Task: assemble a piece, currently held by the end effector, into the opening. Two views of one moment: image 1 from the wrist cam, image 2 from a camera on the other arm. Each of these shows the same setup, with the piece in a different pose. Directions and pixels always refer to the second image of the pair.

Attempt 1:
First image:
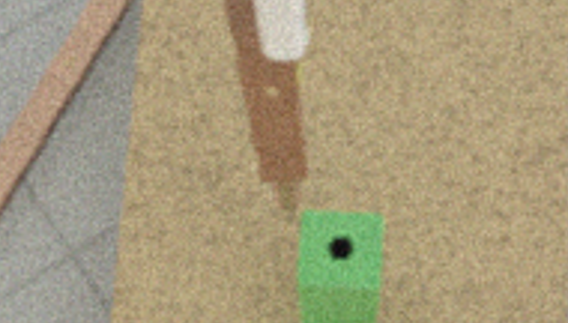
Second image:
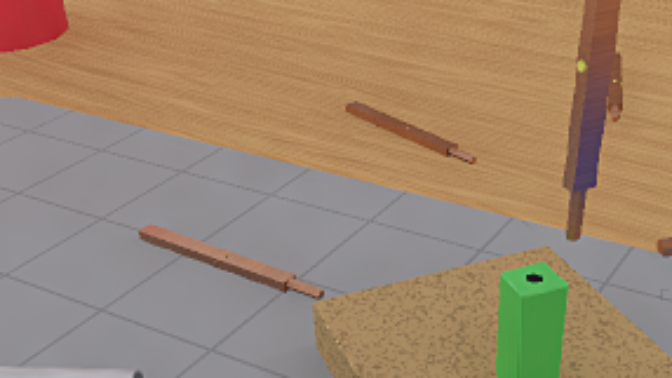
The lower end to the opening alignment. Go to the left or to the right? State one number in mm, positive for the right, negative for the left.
-8.1
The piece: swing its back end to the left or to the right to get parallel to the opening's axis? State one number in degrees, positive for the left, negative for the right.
1
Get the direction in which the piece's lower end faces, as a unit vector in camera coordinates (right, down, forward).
[0.00, 0.80, 0.60]

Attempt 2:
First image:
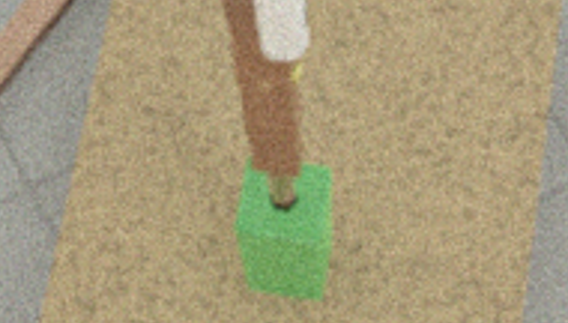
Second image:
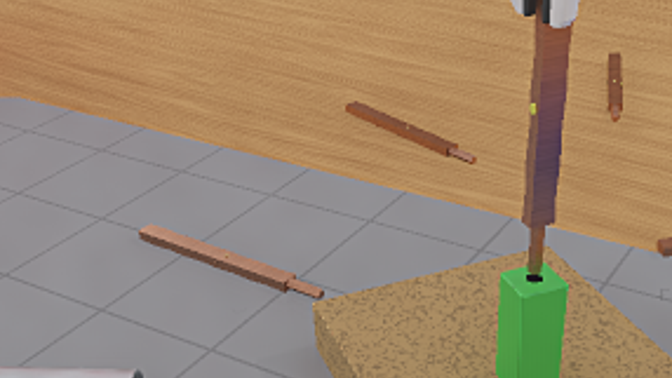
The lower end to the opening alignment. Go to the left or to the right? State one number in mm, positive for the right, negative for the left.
0.0
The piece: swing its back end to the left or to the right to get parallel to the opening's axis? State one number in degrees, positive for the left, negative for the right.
0
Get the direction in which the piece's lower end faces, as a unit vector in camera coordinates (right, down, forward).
[0.02, 0.80, 0.60]

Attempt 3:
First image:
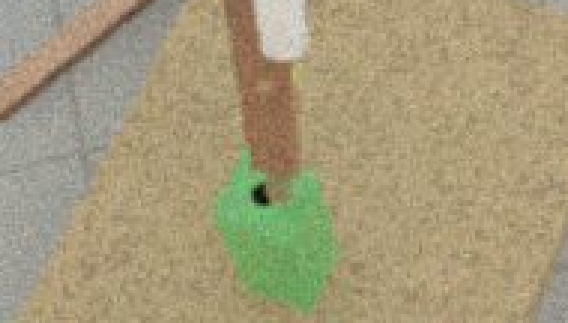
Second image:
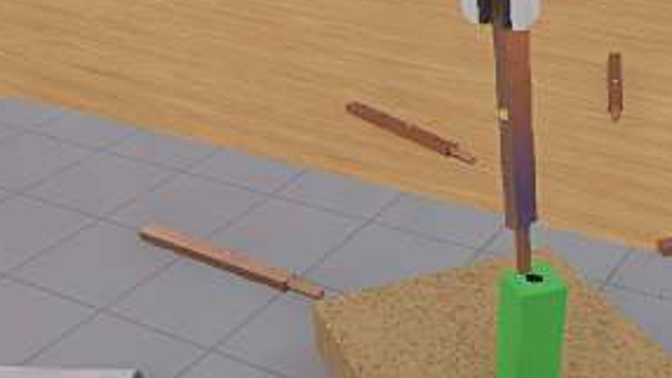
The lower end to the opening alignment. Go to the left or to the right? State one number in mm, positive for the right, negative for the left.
2.5
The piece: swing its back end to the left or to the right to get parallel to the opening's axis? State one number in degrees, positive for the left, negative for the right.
-6
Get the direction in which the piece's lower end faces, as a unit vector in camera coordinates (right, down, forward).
[0.13, 0.78, 0.62]
